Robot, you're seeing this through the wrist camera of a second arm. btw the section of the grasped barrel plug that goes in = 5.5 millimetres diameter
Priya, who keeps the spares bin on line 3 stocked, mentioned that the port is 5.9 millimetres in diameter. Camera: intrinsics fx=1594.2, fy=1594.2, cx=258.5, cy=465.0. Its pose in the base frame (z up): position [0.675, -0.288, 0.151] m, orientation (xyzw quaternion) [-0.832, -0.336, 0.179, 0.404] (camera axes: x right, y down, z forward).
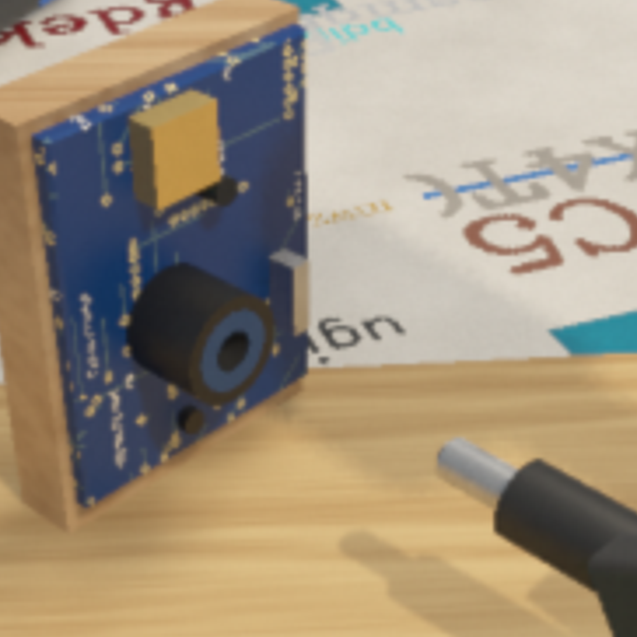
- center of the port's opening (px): (233, 351)
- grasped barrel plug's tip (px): (445, 455)
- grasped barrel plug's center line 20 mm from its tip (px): (585, 535)
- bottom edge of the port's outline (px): (222, 371)
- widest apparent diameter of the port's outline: 46 px
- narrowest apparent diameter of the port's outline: 28 px
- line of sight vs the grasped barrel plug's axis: 63°
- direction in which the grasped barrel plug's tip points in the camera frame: [-0.71, -0.45, 0.54]
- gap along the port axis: 32.9 mm
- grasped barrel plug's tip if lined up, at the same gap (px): (431, 457)
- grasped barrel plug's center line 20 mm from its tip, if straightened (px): (586, 529)
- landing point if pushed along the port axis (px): (247, 350)
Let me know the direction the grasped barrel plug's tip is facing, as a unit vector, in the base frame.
[-1.00, 0.00, 0.04]
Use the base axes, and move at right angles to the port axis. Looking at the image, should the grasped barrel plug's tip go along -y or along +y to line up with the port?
-y
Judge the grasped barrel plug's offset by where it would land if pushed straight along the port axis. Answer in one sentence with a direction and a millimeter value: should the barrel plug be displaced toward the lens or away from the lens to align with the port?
It should be displaced 2.7 mm toward the lens.
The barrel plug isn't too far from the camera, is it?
Yes, it is.
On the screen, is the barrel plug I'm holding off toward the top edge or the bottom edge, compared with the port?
top
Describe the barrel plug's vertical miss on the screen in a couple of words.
Too far up
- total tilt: 2°
